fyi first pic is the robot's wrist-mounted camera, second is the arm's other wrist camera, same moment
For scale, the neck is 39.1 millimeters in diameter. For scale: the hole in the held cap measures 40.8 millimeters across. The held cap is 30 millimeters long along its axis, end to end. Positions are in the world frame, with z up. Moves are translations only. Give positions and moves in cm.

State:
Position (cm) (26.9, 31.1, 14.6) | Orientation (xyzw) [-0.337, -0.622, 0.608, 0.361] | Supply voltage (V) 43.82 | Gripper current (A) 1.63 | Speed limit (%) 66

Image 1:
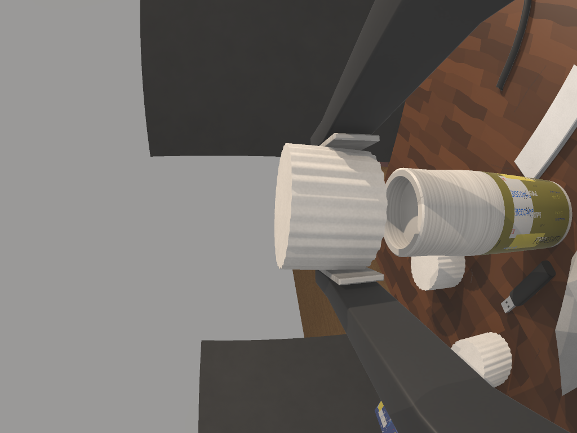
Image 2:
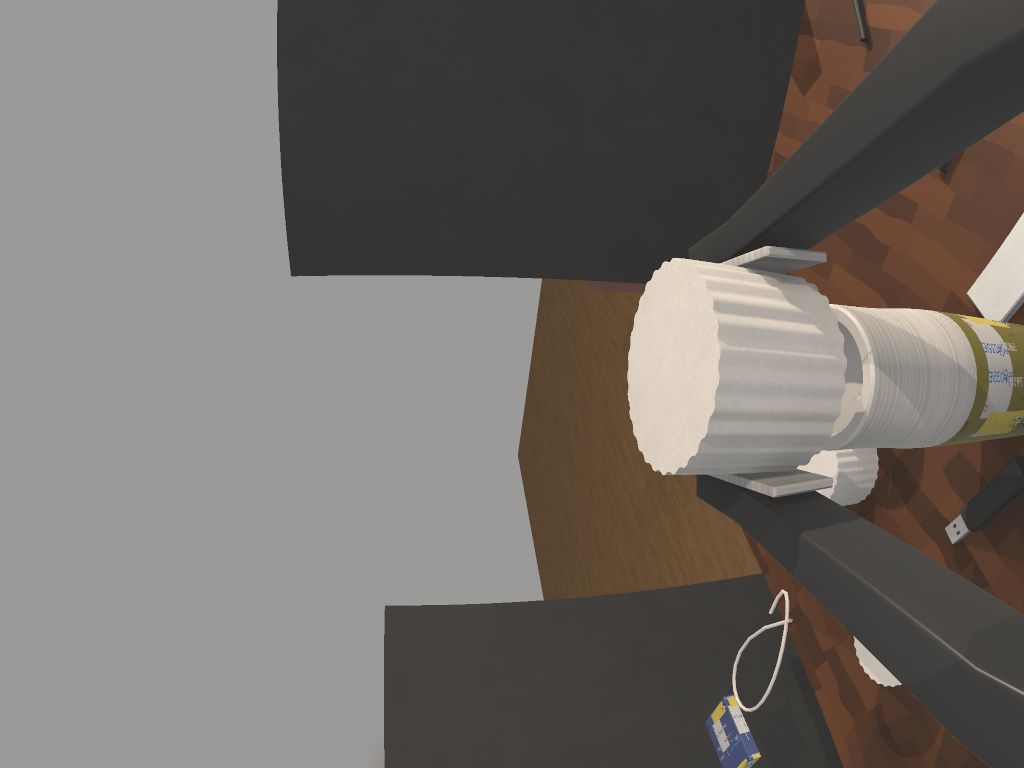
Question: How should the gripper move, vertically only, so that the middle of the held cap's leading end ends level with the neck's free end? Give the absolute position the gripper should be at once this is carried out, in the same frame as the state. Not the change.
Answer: (26.9, 31.1, 12.3)
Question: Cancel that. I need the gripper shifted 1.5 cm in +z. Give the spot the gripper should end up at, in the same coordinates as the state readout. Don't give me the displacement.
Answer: (26.9, 31.1, 16.1)
